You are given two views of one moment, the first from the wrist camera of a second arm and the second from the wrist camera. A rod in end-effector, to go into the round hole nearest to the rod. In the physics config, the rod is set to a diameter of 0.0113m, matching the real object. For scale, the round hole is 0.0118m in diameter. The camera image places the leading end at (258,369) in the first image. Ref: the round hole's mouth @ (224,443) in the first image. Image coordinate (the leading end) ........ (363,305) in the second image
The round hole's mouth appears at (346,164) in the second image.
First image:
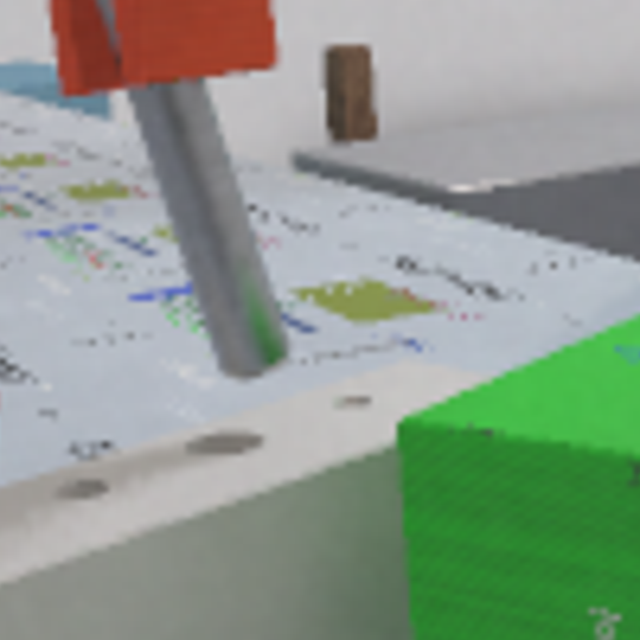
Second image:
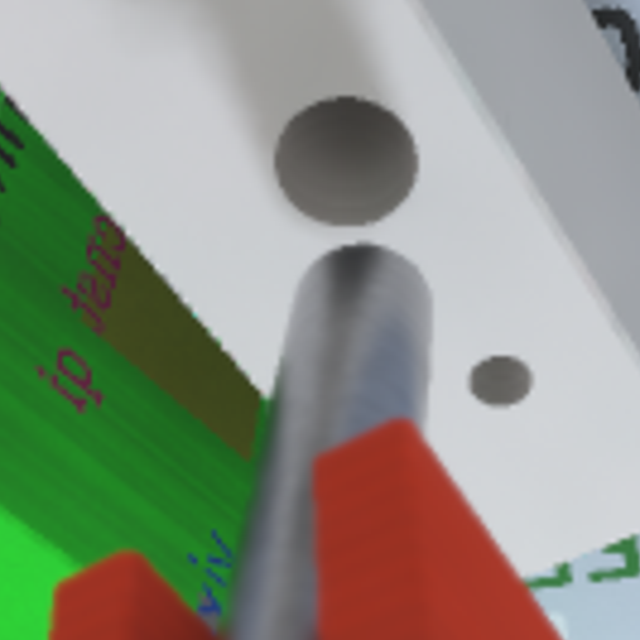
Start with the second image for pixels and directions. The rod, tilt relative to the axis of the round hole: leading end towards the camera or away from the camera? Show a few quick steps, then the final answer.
If it were straight, the rod would be seen about 36° from end-on
It's seen about 24° from end-on
Its tail end leans 36 - 24 = 12° towards the camera, so its leading end points away from the camera
So: away
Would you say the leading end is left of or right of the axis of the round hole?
right
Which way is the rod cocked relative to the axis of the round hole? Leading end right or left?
right
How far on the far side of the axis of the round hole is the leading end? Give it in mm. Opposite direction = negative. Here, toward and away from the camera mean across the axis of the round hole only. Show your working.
The second image: leading end at (363,305), round hole at (346,164)
The first image: leading end at (258,369), round hole at (224,443)
Let g be the gap along the axis, d the offset away from the second image's camera, and s the offset to the right in the second image
s ≈ 2.6 mm
In the second image it looks 10.5 mm out along the axis: 0.53 g + 0.85 d - 0.02 s = 10.5
In the first image it looks 10.5 mm out along the axis: 0.96 g + 0.29 s = 10.5
Solving: g = 10.2 mm, d = 6.1 mm
So: 6.1
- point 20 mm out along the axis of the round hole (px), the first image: (212,312)
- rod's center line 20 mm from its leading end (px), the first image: (217,243)
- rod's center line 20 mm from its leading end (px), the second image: (346,421)
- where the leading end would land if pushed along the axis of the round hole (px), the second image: (370,231)
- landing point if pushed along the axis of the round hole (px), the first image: (264,434)
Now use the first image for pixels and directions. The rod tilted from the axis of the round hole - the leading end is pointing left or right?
right
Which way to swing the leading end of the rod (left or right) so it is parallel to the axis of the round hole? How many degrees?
13° left
